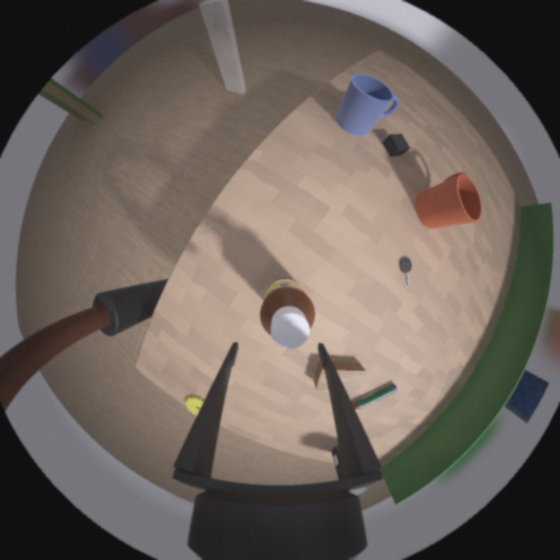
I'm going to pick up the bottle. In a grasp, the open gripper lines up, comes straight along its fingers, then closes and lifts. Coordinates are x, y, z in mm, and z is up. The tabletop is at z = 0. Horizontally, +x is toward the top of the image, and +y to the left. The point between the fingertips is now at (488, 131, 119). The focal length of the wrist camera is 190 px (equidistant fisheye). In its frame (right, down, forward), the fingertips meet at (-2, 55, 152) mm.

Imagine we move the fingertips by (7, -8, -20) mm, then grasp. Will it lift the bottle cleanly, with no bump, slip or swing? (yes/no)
no

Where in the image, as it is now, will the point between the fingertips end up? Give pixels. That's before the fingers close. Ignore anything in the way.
(287, 329)

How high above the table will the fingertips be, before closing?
99 mm

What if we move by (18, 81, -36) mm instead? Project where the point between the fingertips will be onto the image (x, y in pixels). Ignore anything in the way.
(201, 312)

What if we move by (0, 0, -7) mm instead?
(278, 342)

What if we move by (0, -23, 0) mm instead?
(305, 345)

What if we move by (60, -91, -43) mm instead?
(363, 271)

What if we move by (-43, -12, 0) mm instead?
(291, 385)

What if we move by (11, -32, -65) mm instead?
(306, 312)

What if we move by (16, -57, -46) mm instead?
(331, 311)

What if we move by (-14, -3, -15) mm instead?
(281, 352)
